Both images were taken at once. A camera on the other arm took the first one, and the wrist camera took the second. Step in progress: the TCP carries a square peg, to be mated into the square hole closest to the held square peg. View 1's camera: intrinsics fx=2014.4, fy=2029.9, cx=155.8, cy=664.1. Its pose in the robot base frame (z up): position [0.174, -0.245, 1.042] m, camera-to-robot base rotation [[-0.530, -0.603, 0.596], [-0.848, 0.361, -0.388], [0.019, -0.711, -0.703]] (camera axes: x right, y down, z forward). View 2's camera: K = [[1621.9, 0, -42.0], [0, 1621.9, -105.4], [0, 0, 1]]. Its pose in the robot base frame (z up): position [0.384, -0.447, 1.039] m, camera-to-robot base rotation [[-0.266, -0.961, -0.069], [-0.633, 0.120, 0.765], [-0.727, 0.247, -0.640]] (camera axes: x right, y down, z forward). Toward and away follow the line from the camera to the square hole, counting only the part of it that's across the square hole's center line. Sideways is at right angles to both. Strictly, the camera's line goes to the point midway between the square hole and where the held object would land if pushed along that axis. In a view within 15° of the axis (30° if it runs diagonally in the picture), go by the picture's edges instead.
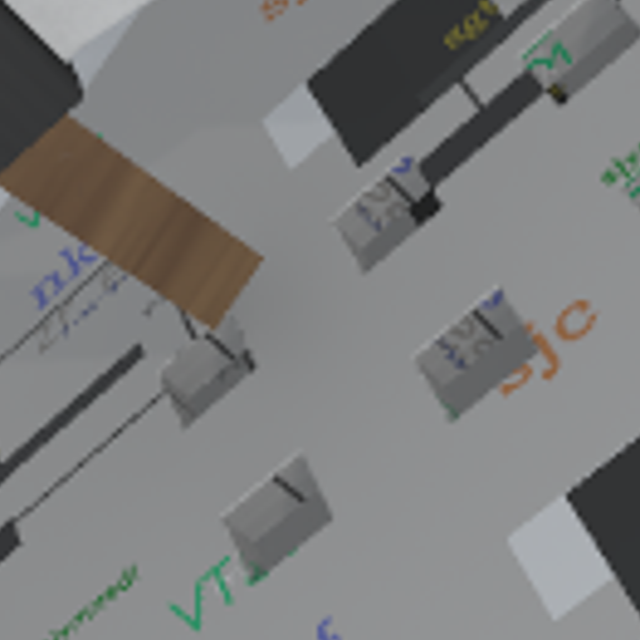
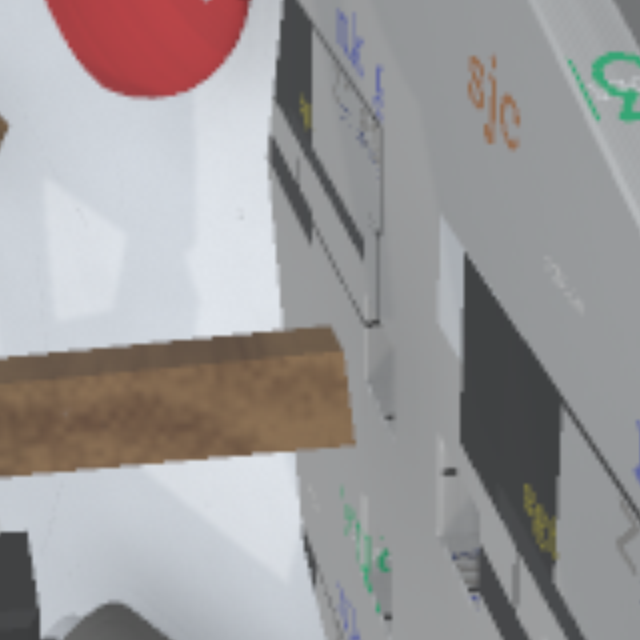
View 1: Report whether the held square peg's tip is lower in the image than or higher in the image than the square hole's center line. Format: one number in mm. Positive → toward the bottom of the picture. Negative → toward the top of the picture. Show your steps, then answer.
Tip at [216, 278], square hole at [205, 368]
Gap along the axis ≈ 5.4 mm
Pushed straight in, it lands at [247, 307]
Its miss has a component of 74.2 px toward the top of the picture
Scale that way ≈ 9.66 px/mm
Offset = 74.2 / 9.66 = 7.7 mm
Answer: -7.7

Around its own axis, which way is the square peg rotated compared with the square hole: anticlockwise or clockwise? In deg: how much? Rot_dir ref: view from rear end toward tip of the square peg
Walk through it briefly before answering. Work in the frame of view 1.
Across its tip, its midline runs from [192, 315] to [241, 242]
Matched to the square hole, that would run from [187, 308] to [246, 248]
So it's rolled about 17° anticlockwise
Answer: Anticlockwise, 17°
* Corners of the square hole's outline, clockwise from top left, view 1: [157, 371], [227, 310], [255, 366], [182, 428]
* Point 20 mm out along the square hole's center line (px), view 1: [82, 262]
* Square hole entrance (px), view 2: [378, 365]
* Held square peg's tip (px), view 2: [342, 383]
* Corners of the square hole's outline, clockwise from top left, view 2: [364, 294], [393, 349], [392, 438], [364, 380]
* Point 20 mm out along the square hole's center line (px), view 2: [180, 381]
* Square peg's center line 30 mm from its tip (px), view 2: [33, 413]
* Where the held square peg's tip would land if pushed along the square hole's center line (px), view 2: [399, 379]

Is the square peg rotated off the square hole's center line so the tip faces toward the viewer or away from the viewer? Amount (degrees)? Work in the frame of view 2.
Toward, 6°

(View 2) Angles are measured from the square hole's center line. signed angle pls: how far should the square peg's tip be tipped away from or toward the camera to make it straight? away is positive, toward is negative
+6°
